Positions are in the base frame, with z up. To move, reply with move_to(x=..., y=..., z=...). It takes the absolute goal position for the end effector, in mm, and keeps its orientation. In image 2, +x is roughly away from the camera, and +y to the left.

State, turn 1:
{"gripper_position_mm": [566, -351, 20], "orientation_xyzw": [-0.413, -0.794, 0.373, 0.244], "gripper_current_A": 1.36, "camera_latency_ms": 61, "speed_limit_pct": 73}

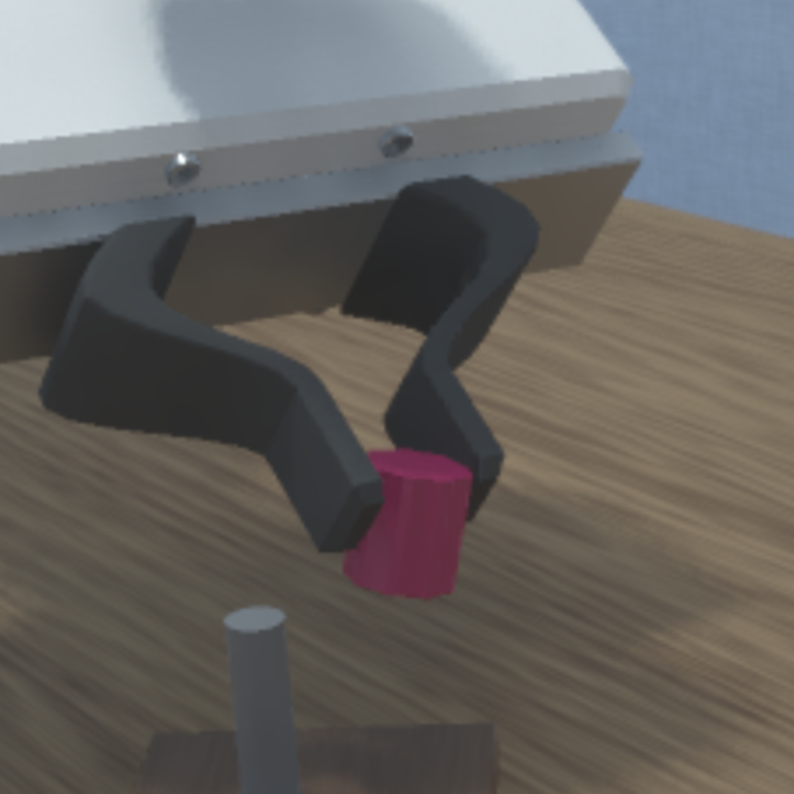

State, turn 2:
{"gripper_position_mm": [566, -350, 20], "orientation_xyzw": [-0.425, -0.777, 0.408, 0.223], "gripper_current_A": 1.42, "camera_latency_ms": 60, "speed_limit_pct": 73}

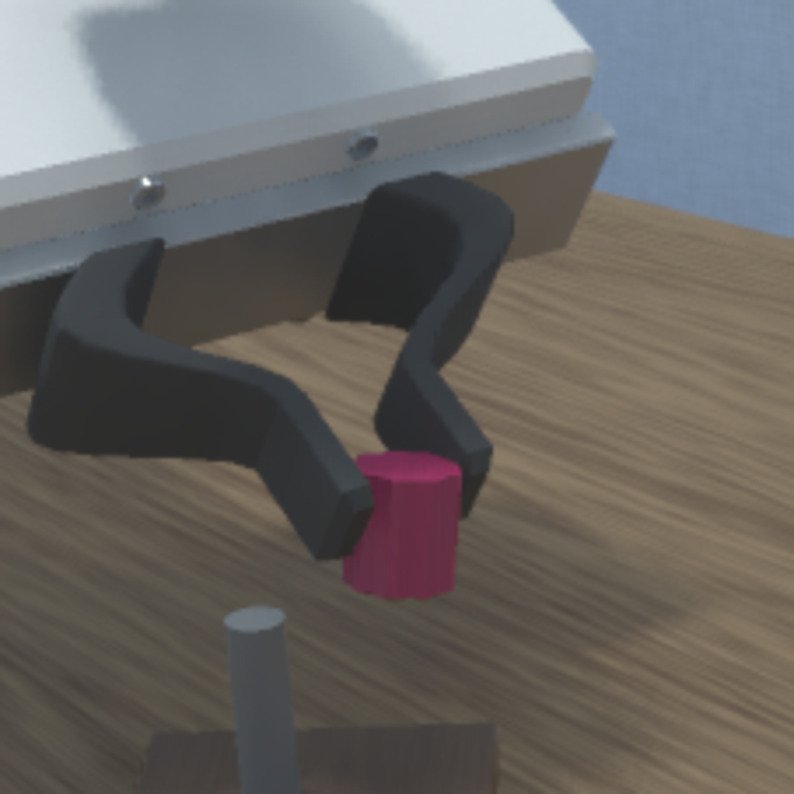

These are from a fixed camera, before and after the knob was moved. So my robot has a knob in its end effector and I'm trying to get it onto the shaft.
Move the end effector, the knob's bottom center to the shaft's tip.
move_to(x=561, y=-331, z=19)
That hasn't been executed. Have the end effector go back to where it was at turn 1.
move_to(x=566, y=-351, z=20)
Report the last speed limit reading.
73%
